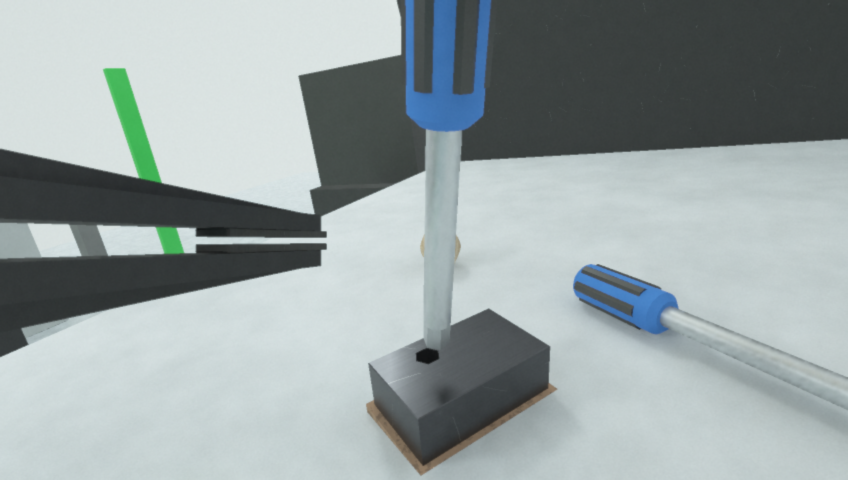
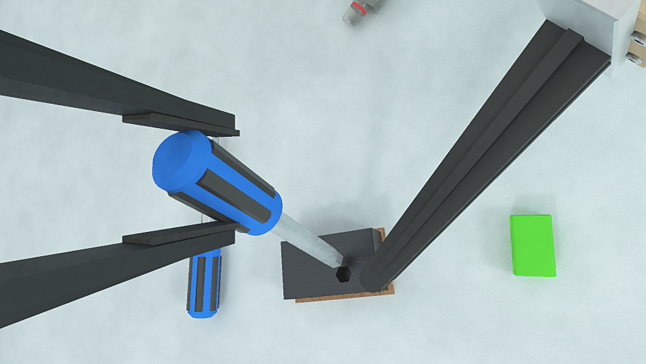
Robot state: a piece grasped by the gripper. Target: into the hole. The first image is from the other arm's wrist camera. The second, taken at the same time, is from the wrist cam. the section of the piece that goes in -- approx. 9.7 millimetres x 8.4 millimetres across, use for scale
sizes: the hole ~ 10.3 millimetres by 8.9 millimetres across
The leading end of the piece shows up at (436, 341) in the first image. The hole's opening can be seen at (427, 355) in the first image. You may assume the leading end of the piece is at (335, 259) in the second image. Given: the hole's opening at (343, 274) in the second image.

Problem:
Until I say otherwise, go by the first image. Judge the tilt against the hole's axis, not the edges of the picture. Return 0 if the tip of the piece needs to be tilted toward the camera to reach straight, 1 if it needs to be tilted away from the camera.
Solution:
0

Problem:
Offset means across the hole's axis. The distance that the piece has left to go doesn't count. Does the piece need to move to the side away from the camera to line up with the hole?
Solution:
Yes
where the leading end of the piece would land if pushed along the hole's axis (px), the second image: (342, 261)
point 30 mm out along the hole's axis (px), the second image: (323, 272)
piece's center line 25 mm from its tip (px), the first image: (438, 286)
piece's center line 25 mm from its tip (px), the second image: (318, 248)

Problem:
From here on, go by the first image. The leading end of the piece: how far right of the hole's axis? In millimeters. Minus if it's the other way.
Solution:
4

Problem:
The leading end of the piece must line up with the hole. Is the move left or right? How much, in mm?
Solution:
4 mm left
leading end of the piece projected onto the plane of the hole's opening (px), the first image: (438, 366)

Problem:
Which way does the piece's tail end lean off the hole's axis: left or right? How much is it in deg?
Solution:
4.6° right

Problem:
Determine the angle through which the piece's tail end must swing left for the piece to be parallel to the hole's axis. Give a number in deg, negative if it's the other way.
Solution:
4.6

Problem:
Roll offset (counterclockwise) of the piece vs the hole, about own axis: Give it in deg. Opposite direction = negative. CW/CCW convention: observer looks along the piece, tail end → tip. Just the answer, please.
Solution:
11.6
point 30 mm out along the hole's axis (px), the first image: (421, 287)

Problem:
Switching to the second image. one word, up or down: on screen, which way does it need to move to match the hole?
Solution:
down

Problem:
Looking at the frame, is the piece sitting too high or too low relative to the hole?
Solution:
Too high

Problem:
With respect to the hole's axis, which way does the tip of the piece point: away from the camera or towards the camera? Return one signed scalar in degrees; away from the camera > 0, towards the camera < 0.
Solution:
-1.5

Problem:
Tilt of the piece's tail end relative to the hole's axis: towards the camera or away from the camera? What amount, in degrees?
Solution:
1.5° away
